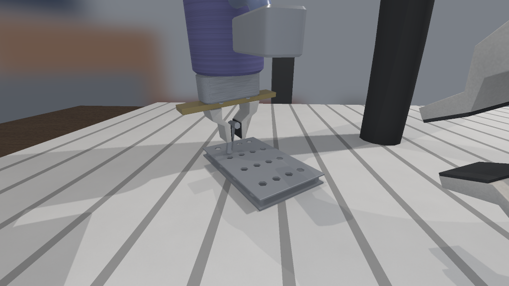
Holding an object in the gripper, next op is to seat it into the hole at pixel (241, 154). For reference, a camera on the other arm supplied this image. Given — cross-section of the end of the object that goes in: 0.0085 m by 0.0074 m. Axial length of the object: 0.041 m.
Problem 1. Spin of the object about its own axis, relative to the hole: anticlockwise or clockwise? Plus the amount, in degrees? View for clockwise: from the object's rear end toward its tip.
Hard to tell from this view: probably between 40 deg clockwise and 28 deg anticlockwise. I'd look again from closer, or from another side.
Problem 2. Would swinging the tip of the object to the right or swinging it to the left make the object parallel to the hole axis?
right
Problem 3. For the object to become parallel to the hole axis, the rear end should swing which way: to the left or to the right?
left
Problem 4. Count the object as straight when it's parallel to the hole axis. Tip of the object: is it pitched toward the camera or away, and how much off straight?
Toward, 10°
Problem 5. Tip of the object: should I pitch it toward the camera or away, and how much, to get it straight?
Away, 10°
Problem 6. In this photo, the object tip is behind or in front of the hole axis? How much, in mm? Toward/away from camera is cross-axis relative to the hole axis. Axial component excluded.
Hard to tell from this view: probably between 3.0 mm in front and 10.0 mm behind. I'd look again from closer, or from another side.
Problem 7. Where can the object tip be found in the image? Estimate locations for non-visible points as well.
[228, 153]
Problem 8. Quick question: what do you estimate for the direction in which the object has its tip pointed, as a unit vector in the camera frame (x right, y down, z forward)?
[-0.13, 0.98, 0.18]
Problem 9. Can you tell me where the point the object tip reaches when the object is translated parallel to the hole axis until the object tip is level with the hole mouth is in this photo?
[228, 153]
